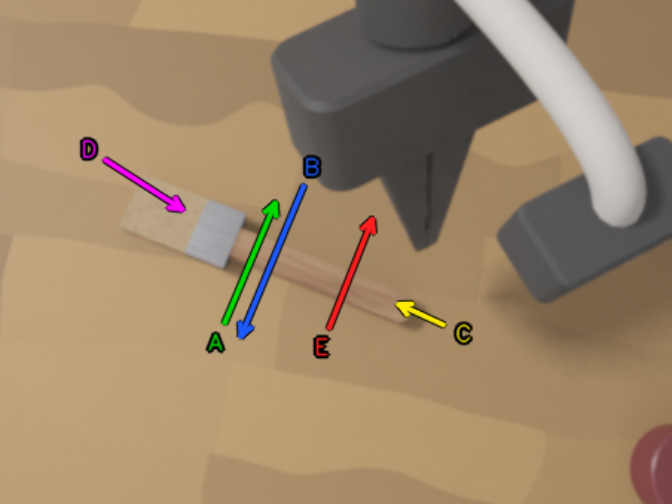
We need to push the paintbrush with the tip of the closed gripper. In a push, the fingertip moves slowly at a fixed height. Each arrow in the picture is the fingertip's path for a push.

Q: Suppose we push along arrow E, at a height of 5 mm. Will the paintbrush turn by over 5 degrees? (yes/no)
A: yes
